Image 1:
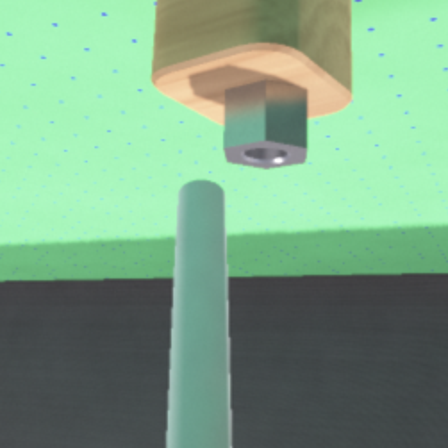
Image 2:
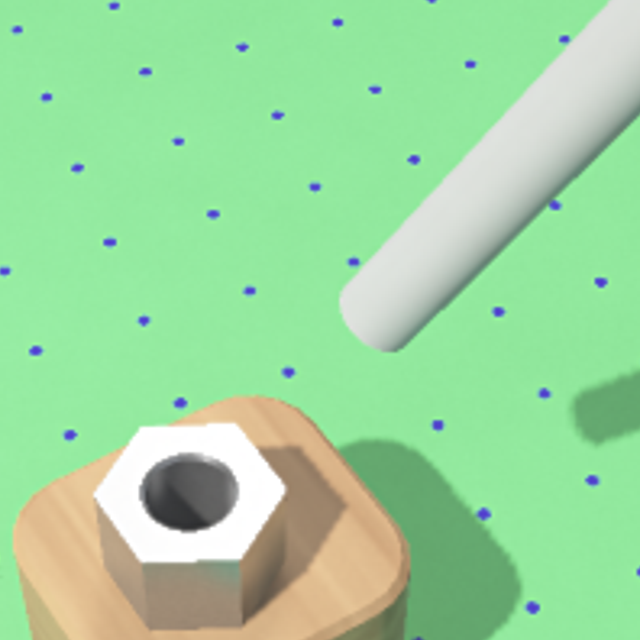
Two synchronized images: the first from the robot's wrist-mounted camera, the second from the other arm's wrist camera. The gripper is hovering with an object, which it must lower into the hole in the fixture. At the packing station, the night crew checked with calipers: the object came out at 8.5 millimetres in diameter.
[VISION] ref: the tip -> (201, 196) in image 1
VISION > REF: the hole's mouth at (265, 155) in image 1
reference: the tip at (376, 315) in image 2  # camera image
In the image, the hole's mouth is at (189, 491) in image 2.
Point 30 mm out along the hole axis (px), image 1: (262, 301)
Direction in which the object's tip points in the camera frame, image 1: [0.01, -0.71, 0.70]
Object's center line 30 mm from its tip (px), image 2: (555, 131)
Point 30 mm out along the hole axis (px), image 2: (175, 290)
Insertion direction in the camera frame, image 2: [0.00, 0.51, 0.86]
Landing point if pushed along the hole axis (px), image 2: (371, 404)
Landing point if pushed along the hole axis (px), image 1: (204, 122)
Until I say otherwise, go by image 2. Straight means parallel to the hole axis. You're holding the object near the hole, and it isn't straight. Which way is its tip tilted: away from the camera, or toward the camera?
away
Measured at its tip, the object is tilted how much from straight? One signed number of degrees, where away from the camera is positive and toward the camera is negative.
+4°
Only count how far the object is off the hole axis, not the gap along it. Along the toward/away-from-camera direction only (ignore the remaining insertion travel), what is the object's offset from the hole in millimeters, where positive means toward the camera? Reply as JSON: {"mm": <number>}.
{"mm": -11}
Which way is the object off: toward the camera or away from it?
Away from the camera, 11 mm.
